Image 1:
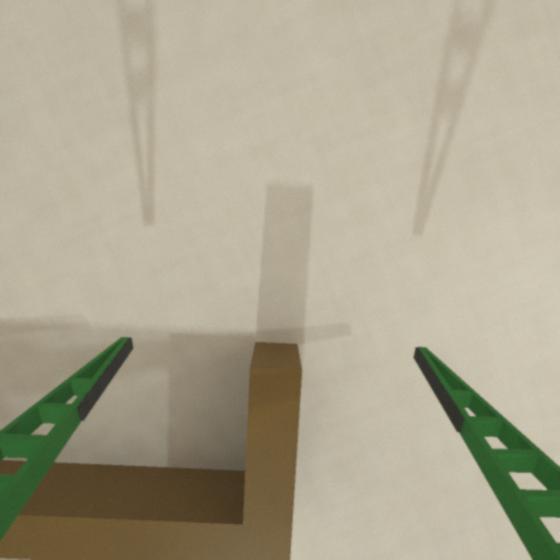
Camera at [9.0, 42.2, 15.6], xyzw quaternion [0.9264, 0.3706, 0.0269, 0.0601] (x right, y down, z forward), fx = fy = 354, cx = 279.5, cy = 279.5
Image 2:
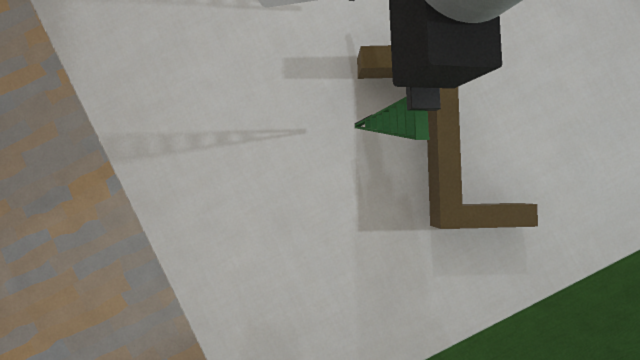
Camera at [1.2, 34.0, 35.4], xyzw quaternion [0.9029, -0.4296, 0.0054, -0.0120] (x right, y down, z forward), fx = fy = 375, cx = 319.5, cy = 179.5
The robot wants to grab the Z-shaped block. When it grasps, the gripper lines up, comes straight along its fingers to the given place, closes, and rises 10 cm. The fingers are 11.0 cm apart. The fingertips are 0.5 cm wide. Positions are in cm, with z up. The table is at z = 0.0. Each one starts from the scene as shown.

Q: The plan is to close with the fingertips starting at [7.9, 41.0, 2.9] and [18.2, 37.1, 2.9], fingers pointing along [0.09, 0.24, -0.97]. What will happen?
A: It slips out as the fingers close.

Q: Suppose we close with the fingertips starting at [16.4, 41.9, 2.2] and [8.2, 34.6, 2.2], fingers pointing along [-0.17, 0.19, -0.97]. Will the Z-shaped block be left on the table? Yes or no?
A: No

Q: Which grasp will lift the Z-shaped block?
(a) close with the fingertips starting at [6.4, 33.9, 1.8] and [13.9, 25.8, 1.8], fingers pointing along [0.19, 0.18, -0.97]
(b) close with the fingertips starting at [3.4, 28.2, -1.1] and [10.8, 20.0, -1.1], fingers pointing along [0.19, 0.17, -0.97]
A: (a)

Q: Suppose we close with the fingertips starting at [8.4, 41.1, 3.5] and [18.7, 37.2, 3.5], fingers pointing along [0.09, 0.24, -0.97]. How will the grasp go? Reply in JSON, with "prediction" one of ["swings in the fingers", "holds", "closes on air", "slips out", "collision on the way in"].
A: {"prediction": "closes on air"}

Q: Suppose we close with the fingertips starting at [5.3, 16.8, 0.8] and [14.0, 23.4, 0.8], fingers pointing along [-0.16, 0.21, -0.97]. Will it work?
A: Yes.

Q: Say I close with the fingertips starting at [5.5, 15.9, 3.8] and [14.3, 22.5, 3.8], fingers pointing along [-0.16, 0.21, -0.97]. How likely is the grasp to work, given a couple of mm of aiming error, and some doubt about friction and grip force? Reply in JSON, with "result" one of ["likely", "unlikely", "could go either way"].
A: {"result": "unlikely"}

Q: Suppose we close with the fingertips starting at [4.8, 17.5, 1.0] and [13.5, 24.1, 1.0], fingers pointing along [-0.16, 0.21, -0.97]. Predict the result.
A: It's held firmly, and lifts cleanly.

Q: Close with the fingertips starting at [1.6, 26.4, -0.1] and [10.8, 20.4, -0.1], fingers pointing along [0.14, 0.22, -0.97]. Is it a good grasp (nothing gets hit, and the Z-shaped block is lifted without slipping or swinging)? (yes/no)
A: no

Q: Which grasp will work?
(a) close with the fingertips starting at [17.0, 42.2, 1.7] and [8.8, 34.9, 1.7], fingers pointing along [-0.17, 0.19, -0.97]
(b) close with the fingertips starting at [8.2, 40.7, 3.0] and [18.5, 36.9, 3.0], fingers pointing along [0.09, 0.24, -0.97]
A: (a)
